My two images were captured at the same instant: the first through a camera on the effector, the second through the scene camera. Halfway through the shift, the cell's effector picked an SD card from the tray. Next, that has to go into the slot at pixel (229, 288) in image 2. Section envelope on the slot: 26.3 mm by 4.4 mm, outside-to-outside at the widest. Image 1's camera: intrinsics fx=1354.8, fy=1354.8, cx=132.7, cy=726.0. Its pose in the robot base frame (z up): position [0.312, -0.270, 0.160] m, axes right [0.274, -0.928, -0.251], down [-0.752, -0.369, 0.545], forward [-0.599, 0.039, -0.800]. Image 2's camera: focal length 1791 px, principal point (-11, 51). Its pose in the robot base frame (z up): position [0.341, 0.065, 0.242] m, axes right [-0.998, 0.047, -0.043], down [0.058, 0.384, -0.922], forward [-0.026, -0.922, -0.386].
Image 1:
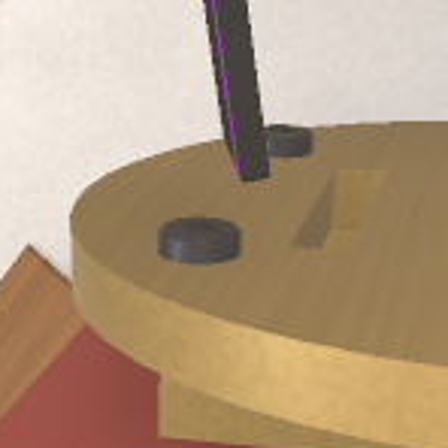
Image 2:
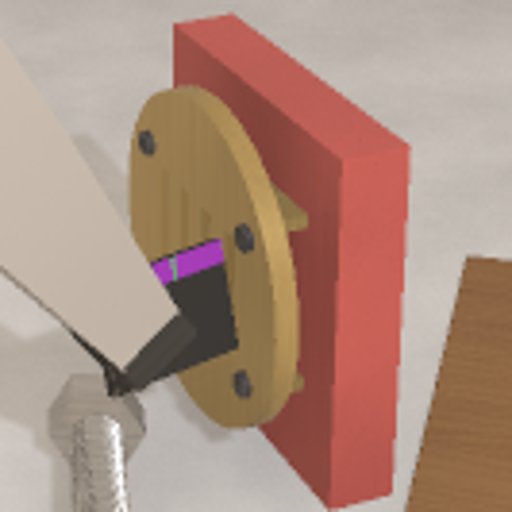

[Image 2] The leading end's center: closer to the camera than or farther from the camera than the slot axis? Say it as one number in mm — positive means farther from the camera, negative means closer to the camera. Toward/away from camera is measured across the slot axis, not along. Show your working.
Image 2: leading end at (227, 292), slot at (229, 288)
Image 1: leading end at (244, 157), slot at (342, 205)
Let g be the gap along the axis, d the offset away from image 2's camera, and s the offset downward in image 2
s ≈ 0.9 mm
In image 2 it looks 0.6 mm out along the axis: 0.92 g + 0.38 d = 0.6
In image 1 it looks -7.8 mm across the axis (right is positive): 0.89 d - 0.46 s = -7.8
Solving: g = 4.1 mm, d = -8.3 mm
Final answer: -8.3
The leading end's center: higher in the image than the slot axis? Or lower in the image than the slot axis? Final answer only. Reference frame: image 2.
Lower
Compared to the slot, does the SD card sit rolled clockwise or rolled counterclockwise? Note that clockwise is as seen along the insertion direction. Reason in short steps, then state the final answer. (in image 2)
Across its leading end, its midline runs from (218, 238) to (236, 346)
Matched to the slot, that would run from (226, 242) to (228, 341)
So it's rolled about 15° counterclockwise
Final answer: Counterclockwise
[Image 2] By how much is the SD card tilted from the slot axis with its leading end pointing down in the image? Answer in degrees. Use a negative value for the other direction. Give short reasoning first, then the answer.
Leading end at (227, 292)
10 mm back along its center line: (188, 307)
If it were straight, that would be at (183, 302)
The difference has a component of 6.3 px down in the image
At about 4.91 px/mm, that's 6.3 / 4.91 = 1.3 mm
Its back end leans asin(1.3 / 10) = 7° that way, so its leading end points up in the image
Final answer: -7
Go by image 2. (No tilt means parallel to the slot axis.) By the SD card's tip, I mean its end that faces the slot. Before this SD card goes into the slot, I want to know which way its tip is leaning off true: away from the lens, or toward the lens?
Away from the lens
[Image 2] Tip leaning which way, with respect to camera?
Away from the camera.
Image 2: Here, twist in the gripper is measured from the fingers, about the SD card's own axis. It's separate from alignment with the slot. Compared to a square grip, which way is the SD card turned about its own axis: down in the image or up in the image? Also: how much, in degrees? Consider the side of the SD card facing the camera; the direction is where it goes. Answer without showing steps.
0°
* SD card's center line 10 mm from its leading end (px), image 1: (224, 13)
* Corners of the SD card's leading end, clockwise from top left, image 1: (223, 139), (248, 134), (270, 178), (241, 184)
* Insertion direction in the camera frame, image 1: [0.00, 0.83, 0.56]
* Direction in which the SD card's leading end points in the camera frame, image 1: [0.19, 0.85, 0.49]
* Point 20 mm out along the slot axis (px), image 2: (143, 307)
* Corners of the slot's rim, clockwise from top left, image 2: (225, 229), (234, 238), (233, 346), (224, 336)
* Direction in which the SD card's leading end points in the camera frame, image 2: [0.86, -0.25, 0.45]
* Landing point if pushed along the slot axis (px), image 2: (245, 288)
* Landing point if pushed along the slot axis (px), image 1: (242, 211)
